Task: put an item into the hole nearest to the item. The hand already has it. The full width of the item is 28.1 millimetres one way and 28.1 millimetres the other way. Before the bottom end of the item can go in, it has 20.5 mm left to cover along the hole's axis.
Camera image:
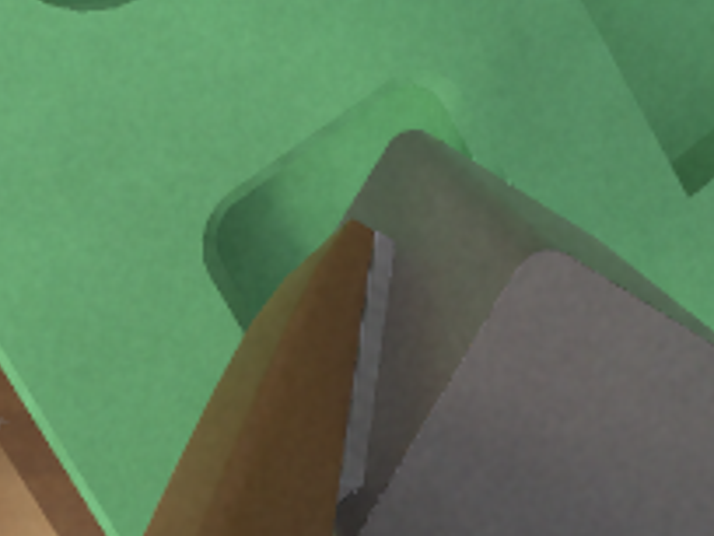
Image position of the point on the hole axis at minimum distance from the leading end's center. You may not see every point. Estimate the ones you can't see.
(460, 314)

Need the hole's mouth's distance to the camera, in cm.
16.3 cm

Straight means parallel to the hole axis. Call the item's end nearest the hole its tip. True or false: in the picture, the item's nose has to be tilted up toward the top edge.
False

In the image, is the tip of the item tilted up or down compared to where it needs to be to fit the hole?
up

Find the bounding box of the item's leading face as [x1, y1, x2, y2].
[247, 117, 621, 498]

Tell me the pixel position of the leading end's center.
(441, 309)

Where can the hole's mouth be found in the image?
(387, 262)

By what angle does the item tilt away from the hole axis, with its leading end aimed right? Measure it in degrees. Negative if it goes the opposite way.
6.0

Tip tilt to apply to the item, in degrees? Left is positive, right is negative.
+6.0°

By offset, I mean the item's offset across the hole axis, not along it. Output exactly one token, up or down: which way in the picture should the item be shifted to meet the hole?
down

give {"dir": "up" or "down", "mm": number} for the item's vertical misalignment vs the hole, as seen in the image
{"dir": "up", "mm": 0.7}

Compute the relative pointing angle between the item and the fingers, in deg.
36.2

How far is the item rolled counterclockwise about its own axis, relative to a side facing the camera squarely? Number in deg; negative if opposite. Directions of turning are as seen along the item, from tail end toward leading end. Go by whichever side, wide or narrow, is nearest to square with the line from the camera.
19.0

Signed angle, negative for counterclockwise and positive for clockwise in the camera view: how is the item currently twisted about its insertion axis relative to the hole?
-26.9°

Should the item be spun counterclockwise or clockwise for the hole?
Clockwise

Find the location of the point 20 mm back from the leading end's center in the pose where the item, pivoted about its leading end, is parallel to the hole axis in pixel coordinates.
(533, 376)

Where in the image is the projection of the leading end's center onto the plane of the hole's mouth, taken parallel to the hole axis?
(370, 258)

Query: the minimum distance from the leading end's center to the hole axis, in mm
2.2
